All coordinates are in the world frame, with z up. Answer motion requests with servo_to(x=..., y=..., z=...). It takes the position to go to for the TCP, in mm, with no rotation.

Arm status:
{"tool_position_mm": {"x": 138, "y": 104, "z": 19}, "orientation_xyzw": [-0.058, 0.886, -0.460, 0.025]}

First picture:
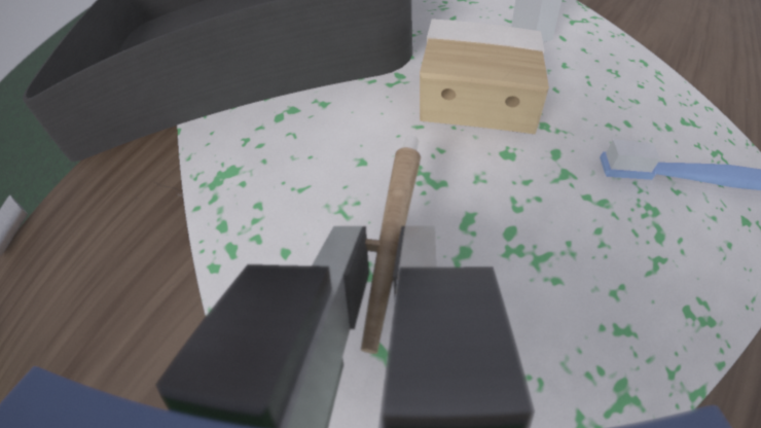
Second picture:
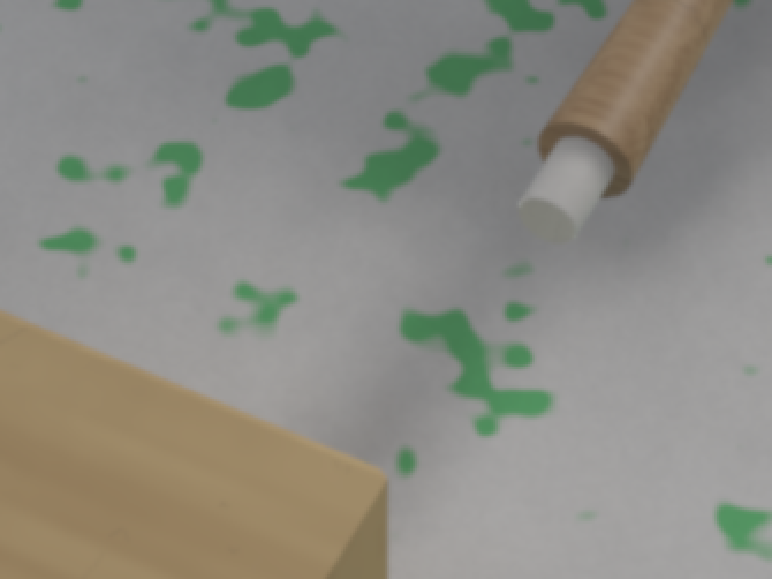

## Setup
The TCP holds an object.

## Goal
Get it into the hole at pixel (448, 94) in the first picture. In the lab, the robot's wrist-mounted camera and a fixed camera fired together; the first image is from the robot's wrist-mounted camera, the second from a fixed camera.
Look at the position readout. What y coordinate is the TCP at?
104
